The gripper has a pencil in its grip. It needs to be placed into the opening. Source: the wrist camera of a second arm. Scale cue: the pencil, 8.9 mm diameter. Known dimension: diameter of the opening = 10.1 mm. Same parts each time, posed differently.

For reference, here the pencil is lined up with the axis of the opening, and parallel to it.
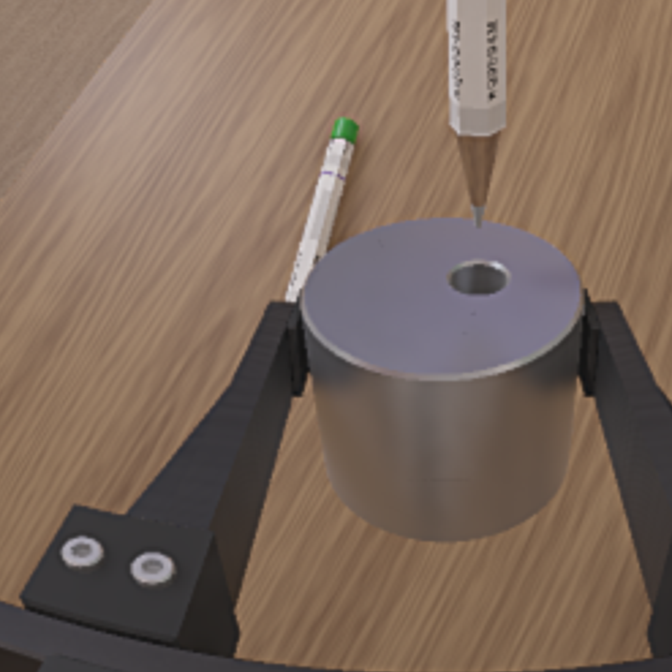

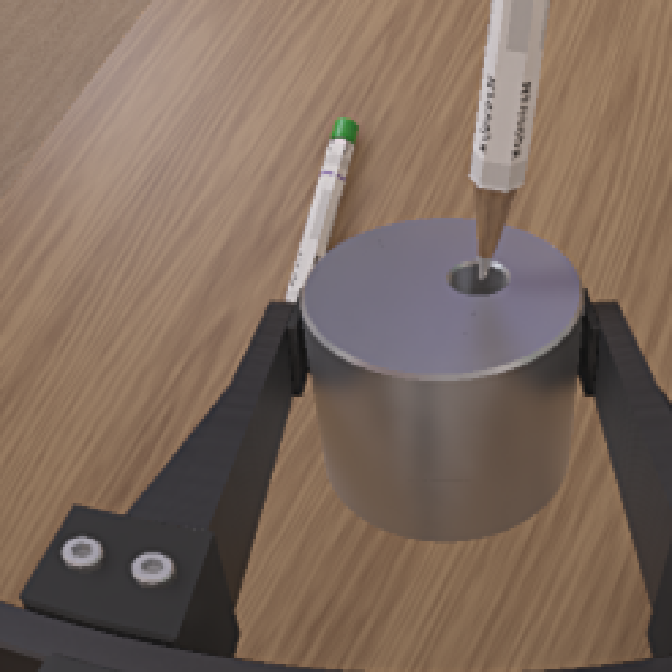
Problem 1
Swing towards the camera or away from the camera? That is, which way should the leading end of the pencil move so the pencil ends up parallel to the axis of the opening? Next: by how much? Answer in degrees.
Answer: 4.0 degrees away
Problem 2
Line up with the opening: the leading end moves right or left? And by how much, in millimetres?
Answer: 1 mm left
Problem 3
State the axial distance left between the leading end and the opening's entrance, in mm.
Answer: 1

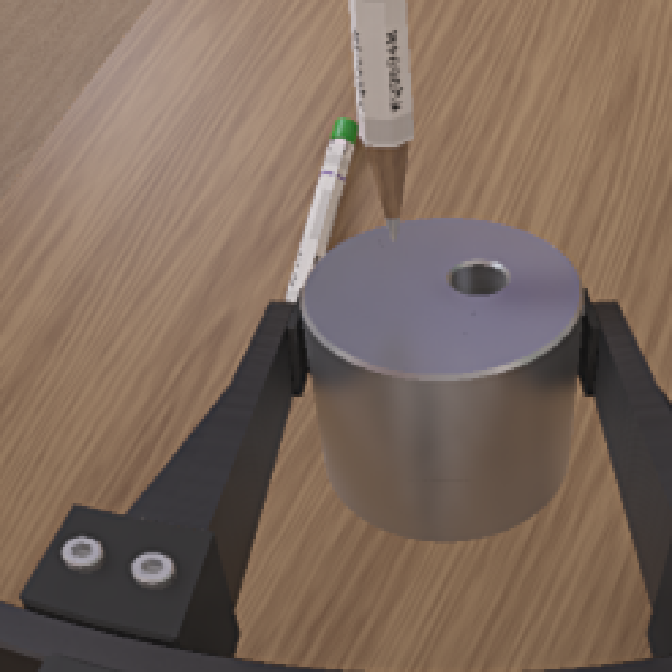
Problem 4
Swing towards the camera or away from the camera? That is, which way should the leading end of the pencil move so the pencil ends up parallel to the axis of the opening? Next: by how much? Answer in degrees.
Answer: 1.4 degrees away
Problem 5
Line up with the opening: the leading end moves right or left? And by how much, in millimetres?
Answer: 14 mm right
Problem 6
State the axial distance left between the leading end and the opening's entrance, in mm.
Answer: 10

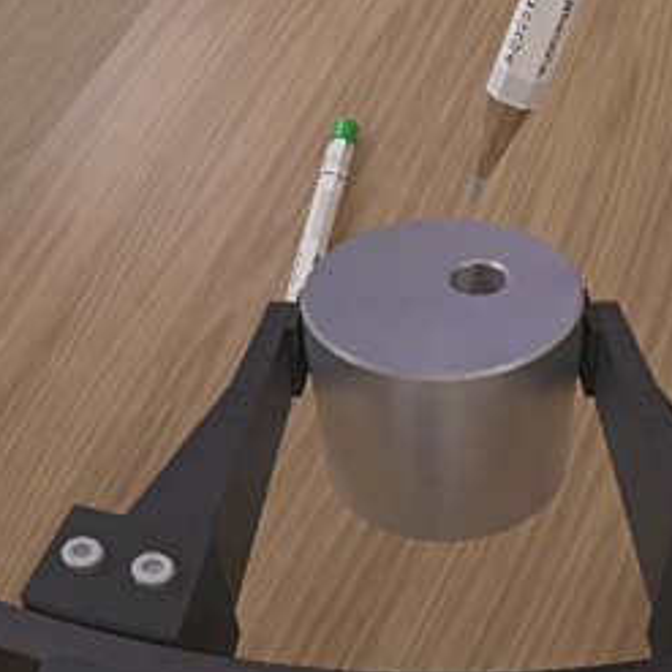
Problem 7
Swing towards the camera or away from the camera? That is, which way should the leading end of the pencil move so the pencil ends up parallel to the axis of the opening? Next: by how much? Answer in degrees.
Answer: 3.9 degrees away
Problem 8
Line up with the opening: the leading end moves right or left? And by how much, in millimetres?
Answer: 1 mm right
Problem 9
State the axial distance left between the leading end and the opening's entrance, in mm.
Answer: 16

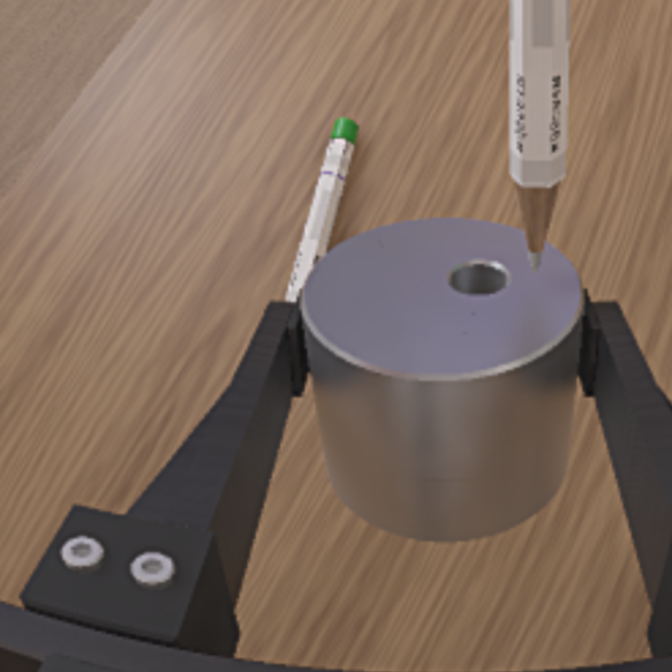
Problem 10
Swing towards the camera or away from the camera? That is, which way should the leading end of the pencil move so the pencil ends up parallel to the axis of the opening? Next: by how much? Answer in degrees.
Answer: 0.0 degrees
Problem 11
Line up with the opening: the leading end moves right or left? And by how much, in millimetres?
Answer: 10 mm left
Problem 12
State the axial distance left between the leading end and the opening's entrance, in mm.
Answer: 3
